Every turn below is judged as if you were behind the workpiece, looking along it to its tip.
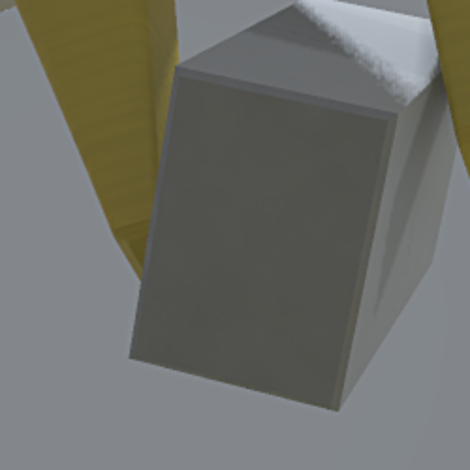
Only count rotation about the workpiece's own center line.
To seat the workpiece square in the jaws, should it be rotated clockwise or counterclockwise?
Clockwise
